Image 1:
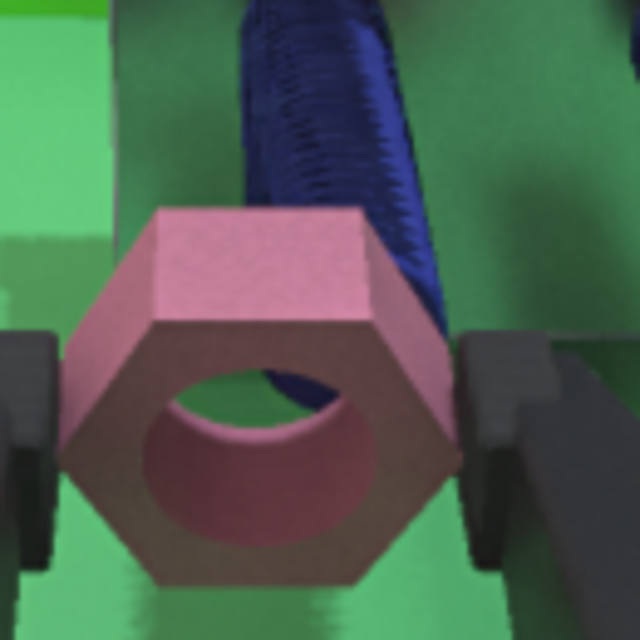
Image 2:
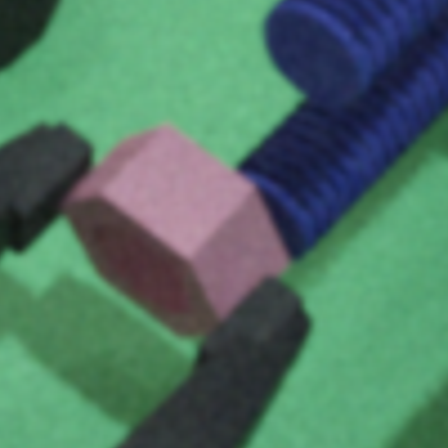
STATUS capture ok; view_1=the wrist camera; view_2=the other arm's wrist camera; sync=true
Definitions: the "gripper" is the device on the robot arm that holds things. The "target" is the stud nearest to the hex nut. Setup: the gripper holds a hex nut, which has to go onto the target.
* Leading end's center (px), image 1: (255, 344)
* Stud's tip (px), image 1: (350, 337)
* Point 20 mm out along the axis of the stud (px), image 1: (368, 483)
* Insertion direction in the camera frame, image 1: [0.00, -0.52, 0.85]
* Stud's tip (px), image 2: (261, 221)
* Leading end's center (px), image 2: (205, 198)
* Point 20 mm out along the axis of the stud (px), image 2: (168, 316)
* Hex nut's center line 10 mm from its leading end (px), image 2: (158, 250)
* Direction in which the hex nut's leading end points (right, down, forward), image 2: [0.67, -0.73, 0.15]
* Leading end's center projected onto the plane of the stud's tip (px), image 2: (219, 185)
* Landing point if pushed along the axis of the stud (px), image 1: (255, 326)

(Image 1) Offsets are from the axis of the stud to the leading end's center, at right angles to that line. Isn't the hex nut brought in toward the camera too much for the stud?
Yes

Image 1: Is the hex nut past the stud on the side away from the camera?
No

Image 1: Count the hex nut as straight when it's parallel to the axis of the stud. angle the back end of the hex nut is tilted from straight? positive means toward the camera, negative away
-7°

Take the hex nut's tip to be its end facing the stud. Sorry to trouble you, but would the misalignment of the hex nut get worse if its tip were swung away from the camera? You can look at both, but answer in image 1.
No

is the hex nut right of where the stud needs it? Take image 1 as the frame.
no

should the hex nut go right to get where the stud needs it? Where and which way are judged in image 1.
yes
